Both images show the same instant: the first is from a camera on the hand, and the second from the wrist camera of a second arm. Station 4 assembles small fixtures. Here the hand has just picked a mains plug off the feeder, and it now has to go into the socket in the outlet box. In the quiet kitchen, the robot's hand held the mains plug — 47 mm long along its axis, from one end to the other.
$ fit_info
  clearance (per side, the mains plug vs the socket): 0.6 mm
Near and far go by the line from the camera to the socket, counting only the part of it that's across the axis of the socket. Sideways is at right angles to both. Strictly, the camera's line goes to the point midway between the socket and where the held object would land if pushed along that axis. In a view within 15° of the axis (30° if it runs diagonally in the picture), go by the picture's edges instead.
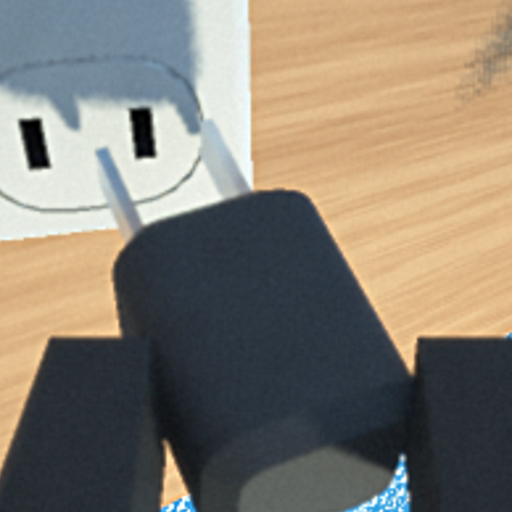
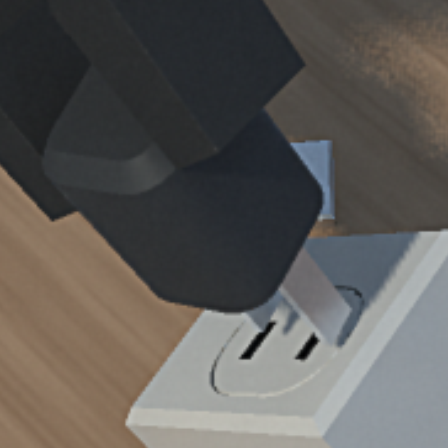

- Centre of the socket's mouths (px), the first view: [89, 139]
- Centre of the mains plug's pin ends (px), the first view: [154, 150]
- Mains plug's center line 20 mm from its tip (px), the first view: [218, 279]
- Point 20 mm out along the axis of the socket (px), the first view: [100, 255]
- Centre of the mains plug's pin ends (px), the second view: [304, 321]
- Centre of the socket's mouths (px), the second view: [285, 340]
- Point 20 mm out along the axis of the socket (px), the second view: [202, 240]
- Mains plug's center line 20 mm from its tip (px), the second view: [233, 235]
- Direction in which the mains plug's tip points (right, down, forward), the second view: [0.40, 0.44, 0.80]
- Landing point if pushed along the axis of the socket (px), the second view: [318, 339]
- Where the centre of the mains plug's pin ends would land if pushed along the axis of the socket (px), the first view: [151, 131]
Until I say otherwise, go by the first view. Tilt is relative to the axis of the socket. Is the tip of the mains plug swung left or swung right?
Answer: It's swung left.
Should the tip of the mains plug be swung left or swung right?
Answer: It should be swung right.
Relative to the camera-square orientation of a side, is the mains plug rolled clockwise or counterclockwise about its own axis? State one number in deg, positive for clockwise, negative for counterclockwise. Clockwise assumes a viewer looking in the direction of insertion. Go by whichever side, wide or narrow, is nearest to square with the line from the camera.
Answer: +15
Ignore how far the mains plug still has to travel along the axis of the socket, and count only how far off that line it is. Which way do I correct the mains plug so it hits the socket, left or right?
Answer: left
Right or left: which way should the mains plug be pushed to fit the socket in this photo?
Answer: It should be pushed to the left.
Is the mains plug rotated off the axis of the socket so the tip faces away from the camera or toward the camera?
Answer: Toward
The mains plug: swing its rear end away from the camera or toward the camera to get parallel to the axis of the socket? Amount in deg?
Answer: 8° toward
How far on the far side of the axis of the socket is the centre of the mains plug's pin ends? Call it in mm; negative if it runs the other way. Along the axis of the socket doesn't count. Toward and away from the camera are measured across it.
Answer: -0.2
